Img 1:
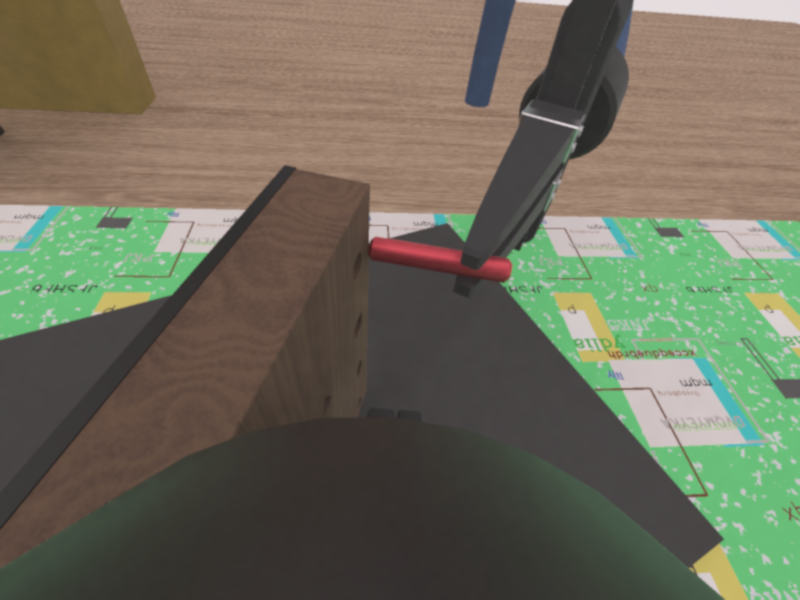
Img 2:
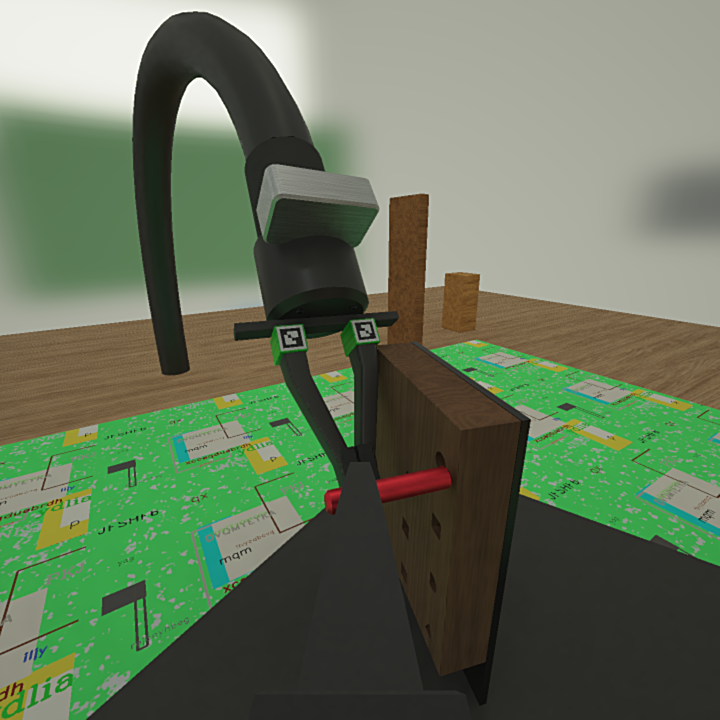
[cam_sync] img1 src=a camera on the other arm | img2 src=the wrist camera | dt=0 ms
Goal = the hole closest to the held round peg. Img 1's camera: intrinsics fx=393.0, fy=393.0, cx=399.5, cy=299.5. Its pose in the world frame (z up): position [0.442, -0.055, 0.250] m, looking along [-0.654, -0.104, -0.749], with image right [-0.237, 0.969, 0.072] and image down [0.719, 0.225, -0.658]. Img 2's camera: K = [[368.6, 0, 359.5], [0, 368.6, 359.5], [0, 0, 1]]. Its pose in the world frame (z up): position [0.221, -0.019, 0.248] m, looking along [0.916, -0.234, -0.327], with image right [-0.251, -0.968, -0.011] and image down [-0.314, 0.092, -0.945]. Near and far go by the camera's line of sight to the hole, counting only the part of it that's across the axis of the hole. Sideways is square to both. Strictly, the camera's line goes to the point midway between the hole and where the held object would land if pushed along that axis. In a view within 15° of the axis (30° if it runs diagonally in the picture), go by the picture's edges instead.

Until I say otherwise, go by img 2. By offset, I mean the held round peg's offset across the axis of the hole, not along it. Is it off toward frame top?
No
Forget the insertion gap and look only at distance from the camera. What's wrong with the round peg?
Too close to the camera.
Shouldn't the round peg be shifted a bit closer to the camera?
No
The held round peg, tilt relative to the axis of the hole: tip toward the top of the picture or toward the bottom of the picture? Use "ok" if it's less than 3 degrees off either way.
ok
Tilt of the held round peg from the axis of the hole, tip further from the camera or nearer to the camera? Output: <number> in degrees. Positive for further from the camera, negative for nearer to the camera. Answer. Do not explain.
3
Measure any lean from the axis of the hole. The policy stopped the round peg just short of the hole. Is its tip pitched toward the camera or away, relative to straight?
Its tip is pitched away from the camera.
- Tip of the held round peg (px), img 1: (369, 247)
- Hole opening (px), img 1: (357, 265)
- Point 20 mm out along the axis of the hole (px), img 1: (412, 278)
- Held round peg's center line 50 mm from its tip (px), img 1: (505, 270)
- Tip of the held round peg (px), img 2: (448, 476)
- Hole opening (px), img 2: (440, 462)
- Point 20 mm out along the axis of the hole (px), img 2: (397, 470)
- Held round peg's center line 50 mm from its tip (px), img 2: (330, 502)
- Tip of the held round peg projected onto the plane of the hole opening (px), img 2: (451, 476)
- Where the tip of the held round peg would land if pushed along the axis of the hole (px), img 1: (365, 246)
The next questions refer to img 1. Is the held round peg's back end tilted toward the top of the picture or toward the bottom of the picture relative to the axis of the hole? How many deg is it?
Up, 3 degrees
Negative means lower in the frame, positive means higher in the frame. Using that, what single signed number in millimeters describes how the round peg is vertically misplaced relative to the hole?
+7.4 mm
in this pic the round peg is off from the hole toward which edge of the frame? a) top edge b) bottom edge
a
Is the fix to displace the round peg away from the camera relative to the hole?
No
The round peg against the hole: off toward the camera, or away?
away
